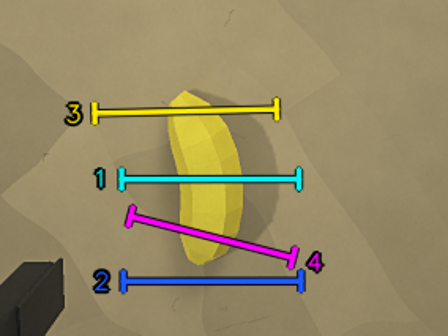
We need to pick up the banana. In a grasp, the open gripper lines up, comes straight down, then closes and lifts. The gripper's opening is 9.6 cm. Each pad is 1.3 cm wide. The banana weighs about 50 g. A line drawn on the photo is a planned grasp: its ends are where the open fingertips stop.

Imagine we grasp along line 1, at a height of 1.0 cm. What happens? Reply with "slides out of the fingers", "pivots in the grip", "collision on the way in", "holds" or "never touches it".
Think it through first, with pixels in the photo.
Open fingertips: (121, 179) and (298, 179)
Way in: clear.
The fingers overlap it by 1.9 cm from their tips.
Width at the pads: 3.4 cm
Once gripped, the pads press on it about 5° from head-on.
Weight: about 50 g
Center of mass: (205, 181), 0.3 cm horizontally from the middle of where it's gripped
The pads can hold that.
Answer: holds
